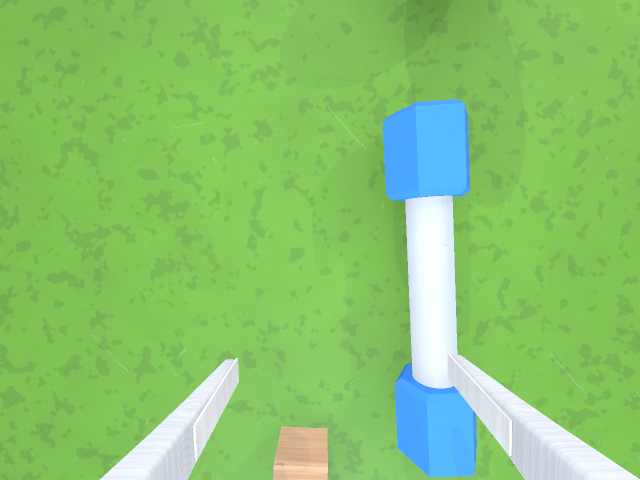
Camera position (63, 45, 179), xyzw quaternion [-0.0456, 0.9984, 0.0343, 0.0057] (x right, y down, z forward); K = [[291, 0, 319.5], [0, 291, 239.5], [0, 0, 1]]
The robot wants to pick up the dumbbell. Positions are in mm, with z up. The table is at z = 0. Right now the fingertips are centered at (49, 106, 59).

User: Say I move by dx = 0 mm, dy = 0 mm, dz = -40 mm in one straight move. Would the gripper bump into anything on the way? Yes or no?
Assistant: Yes
